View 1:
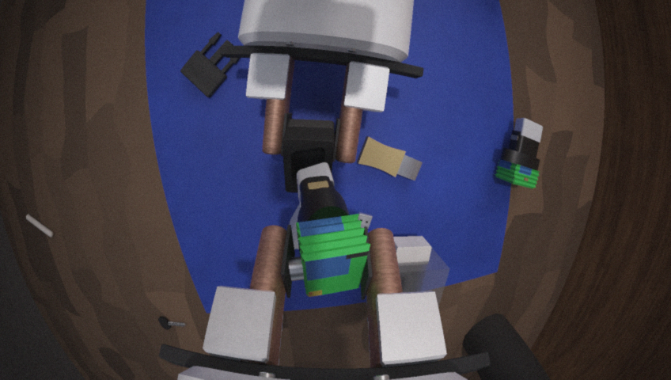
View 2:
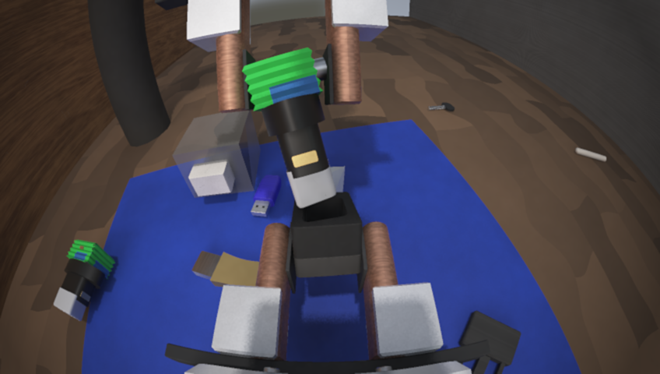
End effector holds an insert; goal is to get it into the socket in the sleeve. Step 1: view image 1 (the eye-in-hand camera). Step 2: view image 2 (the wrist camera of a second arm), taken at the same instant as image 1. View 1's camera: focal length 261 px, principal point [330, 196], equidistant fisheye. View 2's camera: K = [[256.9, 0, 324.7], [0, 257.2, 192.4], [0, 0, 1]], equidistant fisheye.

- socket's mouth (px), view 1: [307, 168]
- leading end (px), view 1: [312, 182]
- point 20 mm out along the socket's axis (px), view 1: [304, 192]
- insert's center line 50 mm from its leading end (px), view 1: [330, 256]
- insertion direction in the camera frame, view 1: [0.01, -0.69, 0.72]
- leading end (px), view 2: [316, 193]
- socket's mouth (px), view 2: [324, 206]
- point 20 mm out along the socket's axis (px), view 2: [322, 162]
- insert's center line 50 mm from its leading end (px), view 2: [285, 87]
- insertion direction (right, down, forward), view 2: [0.04, 0.95, 0.32]
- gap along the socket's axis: 4 mm
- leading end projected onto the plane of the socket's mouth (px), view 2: [316, 202]
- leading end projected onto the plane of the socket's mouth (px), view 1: [312, 177]
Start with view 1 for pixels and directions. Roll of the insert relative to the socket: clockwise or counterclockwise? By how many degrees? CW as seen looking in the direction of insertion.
counterclockwise, 2.0°
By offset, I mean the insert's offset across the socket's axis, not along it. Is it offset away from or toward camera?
Away
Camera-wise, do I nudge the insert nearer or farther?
nearer
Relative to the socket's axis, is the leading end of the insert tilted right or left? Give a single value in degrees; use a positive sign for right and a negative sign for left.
-12.6
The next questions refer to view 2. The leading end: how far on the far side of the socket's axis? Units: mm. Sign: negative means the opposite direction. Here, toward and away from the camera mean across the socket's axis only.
6
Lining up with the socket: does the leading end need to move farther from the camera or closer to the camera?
closer
